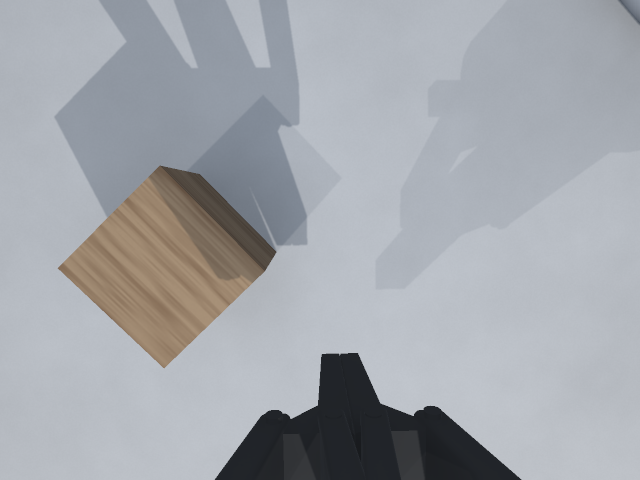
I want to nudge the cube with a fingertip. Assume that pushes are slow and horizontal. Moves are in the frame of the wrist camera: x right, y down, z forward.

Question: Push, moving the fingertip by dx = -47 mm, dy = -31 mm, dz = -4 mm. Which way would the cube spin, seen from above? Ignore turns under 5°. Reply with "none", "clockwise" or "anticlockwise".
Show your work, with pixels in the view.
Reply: The push goes from (340, 371) to (211, 290).
In the view, it goes mostly left.
The center of mass is at (184, 258). Projected to the push's height, it's at (168, 266).
The push's line passes through the center of mass.
Pushing left, through the center of mass, slides it with almost no turn.
Answer: none
